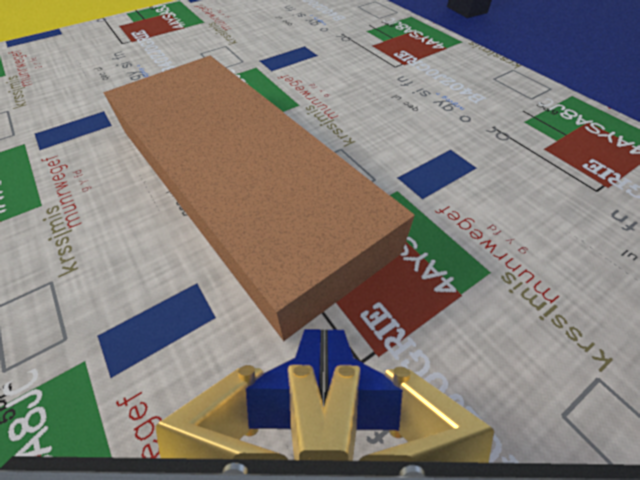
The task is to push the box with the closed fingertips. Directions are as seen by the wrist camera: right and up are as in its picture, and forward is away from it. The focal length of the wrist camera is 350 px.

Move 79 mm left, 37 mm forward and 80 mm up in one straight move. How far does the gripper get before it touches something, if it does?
About 13 mm

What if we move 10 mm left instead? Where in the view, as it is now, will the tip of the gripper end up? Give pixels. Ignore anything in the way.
[296, 346]

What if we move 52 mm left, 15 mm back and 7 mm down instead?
[156, 382]
